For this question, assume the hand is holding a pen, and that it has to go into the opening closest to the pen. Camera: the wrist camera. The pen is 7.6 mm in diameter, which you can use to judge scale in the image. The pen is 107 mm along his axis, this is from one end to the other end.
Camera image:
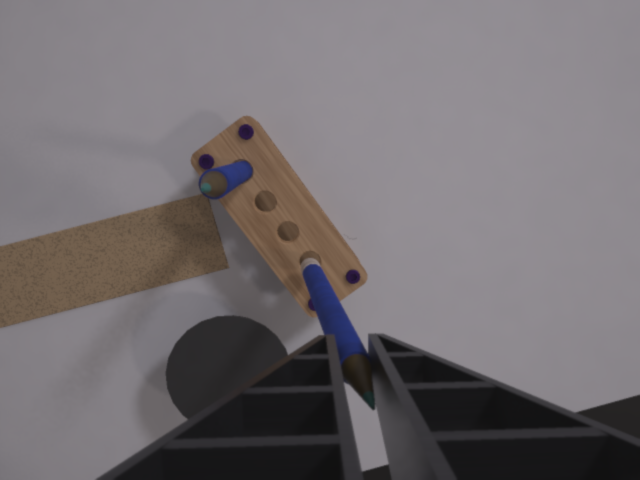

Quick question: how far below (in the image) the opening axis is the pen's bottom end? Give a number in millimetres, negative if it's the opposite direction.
+0.2
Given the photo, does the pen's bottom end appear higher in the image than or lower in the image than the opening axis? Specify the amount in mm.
lower, 0.2 mm
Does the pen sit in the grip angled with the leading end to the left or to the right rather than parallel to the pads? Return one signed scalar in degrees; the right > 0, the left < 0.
-6
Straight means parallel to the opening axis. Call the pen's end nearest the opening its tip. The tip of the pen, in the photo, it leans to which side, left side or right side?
left
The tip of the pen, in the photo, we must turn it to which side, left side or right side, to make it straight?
right
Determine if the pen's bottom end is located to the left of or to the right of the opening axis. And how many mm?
left, 0.2 mm
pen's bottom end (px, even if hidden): (309, 267)
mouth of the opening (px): (309, 262)
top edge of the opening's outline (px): (309, 252)
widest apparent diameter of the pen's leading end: 15 px
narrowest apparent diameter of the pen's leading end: 14 px
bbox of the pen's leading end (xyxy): [302, 259, 317, 274]
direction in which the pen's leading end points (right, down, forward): [-0.13, -0.18, 0.98]
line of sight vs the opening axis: 13°
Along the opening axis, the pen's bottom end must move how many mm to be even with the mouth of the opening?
Hard to tell from nearly end-on: roughly 0 to 19 mm. A side view would help.
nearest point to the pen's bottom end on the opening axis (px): (310, 266)
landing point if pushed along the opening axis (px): (309, 262)
